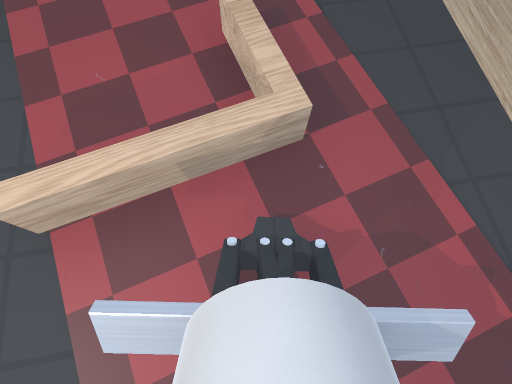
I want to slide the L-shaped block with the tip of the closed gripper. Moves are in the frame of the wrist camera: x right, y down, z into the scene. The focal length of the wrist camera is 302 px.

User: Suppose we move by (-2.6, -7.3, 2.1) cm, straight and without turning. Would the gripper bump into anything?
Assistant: Yes

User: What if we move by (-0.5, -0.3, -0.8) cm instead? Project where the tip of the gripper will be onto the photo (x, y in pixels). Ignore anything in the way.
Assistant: (264, 222)

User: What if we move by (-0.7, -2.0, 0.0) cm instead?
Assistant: (260, 189)
